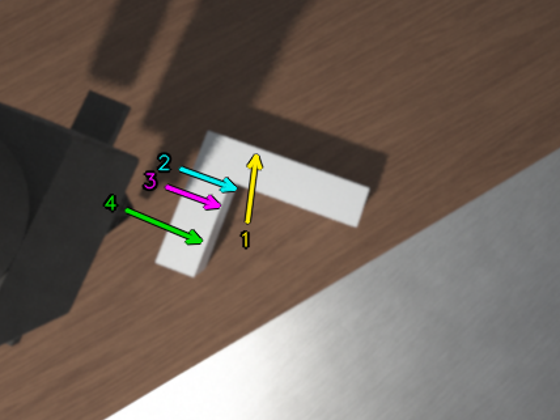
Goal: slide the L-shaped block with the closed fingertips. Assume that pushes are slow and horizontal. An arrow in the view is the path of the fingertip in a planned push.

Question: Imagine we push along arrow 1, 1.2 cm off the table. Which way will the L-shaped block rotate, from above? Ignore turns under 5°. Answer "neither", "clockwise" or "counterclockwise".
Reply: neither

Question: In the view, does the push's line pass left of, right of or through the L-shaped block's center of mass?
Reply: Through it

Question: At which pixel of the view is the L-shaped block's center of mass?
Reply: [251, 194]

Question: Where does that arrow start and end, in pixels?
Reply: From [247, 221] to [256, 156]
